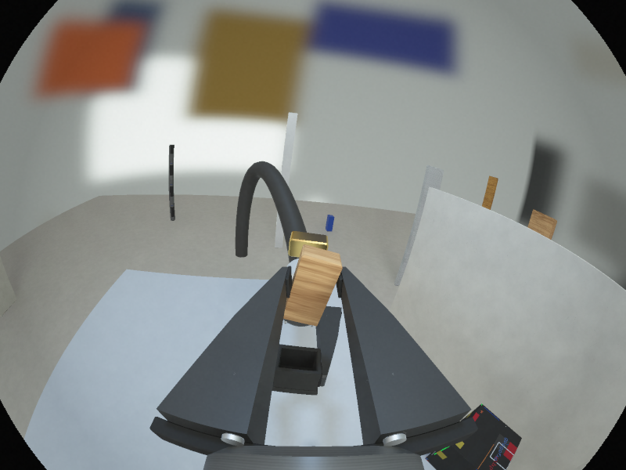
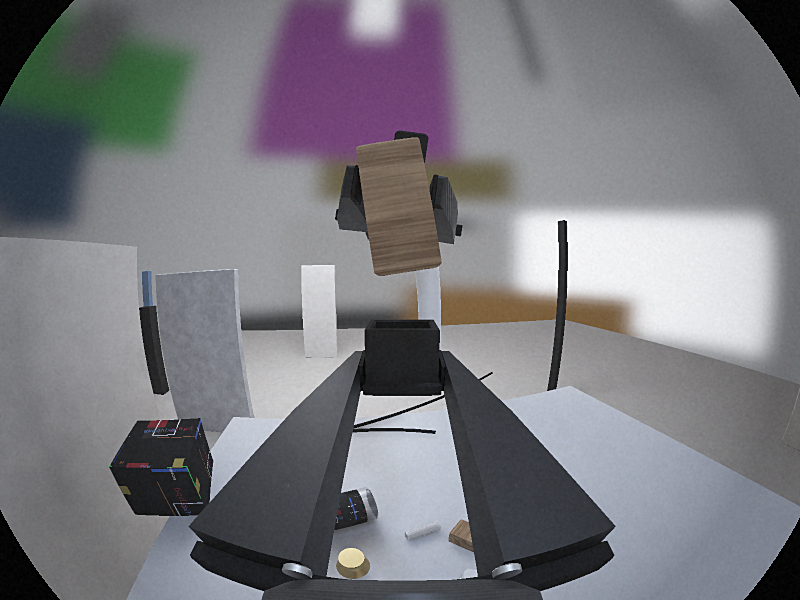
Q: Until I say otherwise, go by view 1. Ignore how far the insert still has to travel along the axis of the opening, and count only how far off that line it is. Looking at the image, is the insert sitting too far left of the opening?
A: Yes
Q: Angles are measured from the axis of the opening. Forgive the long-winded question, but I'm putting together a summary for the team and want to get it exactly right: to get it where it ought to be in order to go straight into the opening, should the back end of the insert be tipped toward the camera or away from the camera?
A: Away
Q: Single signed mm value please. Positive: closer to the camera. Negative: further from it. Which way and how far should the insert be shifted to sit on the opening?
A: 21.3
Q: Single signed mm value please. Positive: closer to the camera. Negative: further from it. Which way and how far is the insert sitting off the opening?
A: -21.3
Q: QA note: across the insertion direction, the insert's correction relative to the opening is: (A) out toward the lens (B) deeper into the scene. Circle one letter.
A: A
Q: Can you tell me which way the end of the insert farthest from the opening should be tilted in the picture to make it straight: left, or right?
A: Left
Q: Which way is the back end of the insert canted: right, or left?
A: It's canted right.
